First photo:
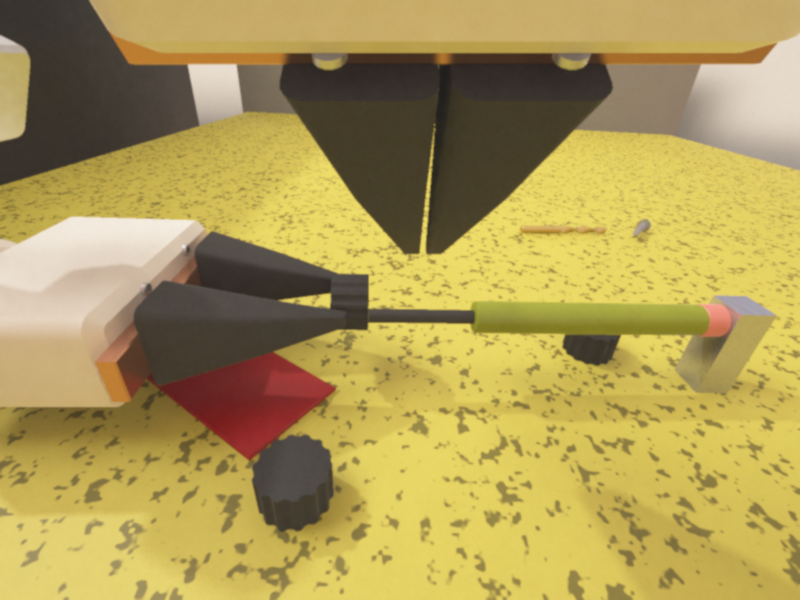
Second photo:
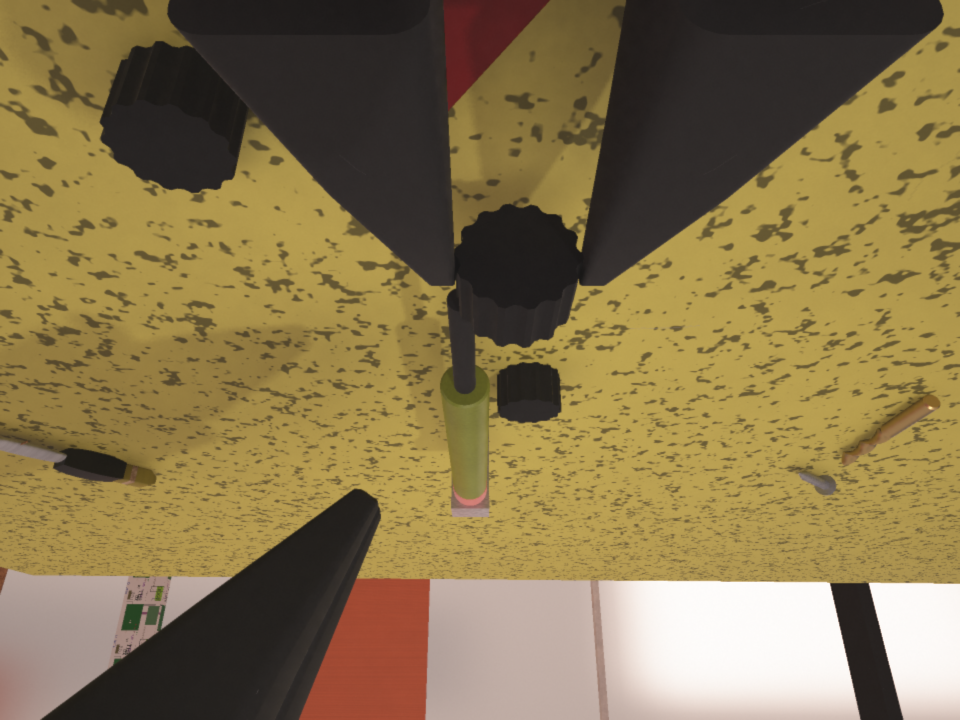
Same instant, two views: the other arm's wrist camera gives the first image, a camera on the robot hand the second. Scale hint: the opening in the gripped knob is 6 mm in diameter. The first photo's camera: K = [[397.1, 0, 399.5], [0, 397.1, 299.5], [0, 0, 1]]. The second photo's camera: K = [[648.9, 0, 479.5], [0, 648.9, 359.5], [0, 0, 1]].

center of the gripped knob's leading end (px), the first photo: (368, 302)
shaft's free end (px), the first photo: (368, 315)
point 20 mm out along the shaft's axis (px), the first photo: (317, 314)
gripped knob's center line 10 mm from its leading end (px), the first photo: (344, 301)
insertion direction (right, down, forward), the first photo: [1.00, 0.02, 0.07]
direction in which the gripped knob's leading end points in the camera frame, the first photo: [1.00, 0.02, 0.07]
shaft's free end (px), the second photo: (460, 299)
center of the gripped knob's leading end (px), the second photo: (514, 296)
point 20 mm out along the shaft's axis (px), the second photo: (457, 239)
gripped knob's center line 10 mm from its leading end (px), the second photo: (517, 268)
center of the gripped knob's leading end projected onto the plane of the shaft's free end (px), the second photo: (514, 297)
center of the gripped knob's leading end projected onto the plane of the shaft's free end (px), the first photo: (368, 302)
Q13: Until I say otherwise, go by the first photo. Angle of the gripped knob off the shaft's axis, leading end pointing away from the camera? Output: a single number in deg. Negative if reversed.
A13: 0
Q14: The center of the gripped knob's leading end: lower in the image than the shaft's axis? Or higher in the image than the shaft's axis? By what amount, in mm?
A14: higher, 5.4 mm
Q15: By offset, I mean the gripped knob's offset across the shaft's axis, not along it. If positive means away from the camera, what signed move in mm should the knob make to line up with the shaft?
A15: -9.6 mm
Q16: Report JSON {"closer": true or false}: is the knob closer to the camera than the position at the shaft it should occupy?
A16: {"closer": false}
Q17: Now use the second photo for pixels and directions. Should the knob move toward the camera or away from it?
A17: toward
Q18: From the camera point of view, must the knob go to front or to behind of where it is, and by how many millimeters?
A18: To front, 0.8 mm
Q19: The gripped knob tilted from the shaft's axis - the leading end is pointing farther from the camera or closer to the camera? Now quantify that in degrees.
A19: 0°
